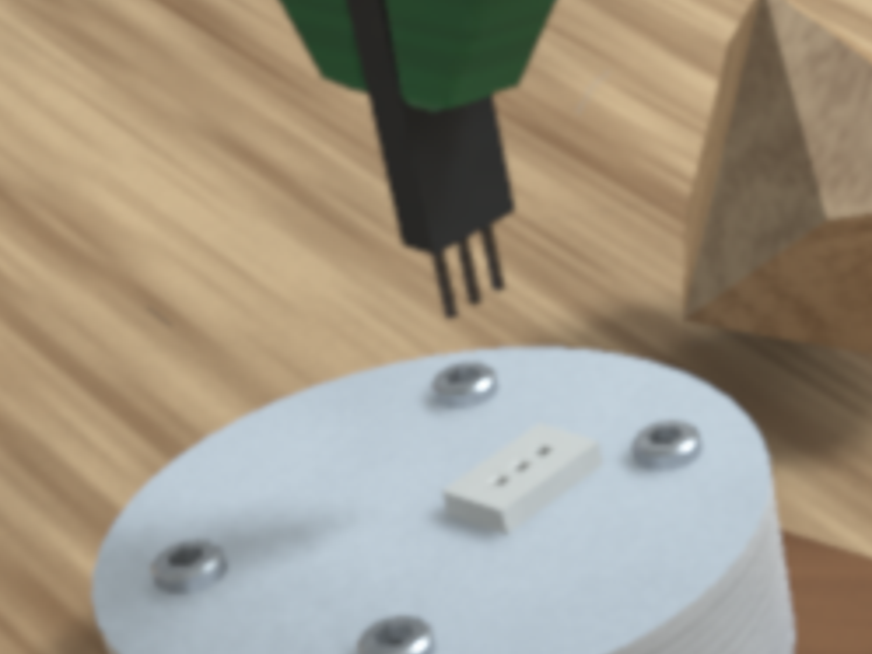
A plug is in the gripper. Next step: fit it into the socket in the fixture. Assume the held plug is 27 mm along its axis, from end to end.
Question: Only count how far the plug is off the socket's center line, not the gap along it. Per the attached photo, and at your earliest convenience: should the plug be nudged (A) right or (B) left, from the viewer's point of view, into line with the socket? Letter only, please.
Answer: A
